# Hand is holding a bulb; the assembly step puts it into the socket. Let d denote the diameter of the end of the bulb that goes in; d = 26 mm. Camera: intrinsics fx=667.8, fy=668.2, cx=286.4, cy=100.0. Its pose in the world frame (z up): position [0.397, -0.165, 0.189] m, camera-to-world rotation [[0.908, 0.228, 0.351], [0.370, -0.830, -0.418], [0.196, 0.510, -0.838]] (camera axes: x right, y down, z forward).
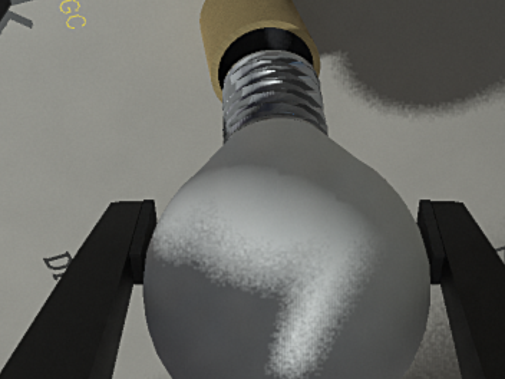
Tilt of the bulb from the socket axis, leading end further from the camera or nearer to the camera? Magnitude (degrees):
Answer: 8° nearer

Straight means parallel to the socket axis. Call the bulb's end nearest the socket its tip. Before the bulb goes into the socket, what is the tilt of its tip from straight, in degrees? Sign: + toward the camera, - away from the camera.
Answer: +8°
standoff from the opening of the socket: 8 mm

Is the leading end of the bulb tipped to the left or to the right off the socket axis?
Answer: right

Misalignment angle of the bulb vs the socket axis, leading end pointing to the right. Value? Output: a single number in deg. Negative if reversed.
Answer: 10
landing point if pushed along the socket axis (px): (266, 71)
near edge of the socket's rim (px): (251, 30)
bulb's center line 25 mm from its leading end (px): (276, 155)
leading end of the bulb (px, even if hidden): (271, 86)
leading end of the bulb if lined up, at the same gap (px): (271, 85)

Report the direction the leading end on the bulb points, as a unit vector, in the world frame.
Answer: [0.05, 0.22, -0.97]
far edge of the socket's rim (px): (280, 109)
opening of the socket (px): (266, 71)
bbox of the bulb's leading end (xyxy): [226, 50, 316, 118]
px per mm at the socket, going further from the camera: 3.2
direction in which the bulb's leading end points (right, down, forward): [-0.07, -0.67, 0.74]

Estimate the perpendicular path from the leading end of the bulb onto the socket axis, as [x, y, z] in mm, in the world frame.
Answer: [0.0, 0.1, 0.0]
